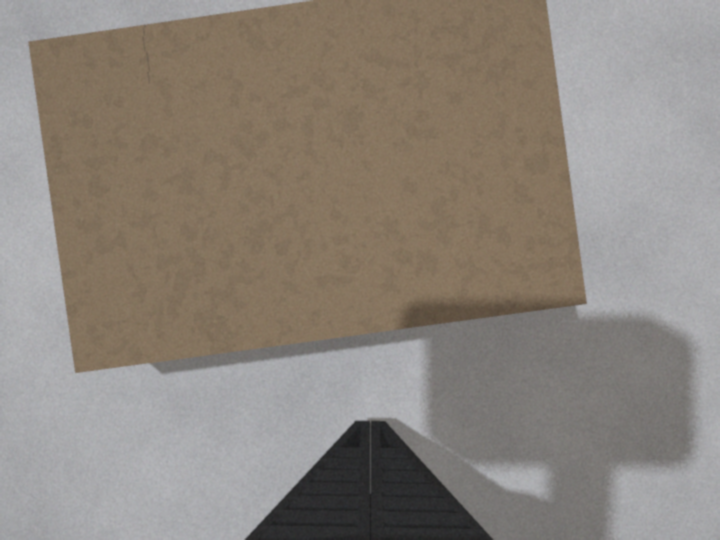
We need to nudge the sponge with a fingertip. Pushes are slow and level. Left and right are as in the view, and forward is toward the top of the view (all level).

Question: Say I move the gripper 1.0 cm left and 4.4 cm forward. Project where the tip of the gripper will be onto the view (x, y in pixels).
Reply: (327, 247)

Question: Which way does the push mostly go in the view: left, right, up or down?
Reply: up

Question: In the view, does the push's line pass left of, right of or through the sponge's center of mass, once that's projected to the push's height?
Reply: Through it

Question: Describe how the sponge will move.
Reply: It slides along with almost no turn.
